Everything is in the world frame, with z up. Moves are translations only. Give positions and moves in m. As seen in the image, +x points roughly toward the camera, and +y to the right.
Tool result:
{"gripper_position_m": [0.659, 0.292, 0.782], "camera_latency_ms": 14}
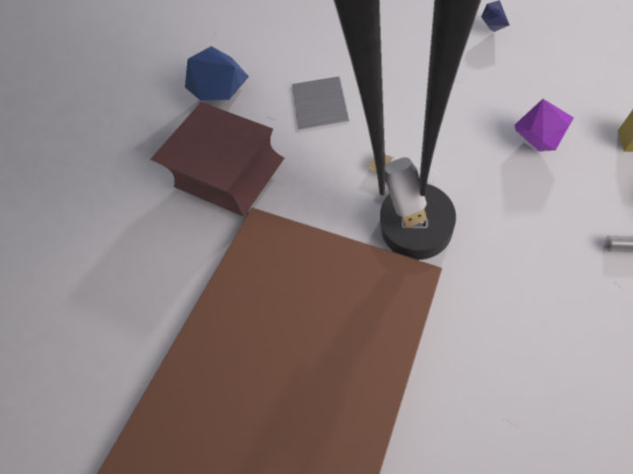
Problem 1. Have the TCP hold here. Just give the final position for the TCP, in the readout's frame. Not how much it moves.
[0.659, 0.292, 0.782]

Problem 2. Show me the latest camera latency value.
14 ms

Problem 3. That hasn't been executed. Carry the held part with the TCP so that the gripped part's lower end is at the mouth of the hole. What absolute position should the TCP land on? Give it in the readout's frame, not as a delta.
[0.656, 0.292, 0.774]
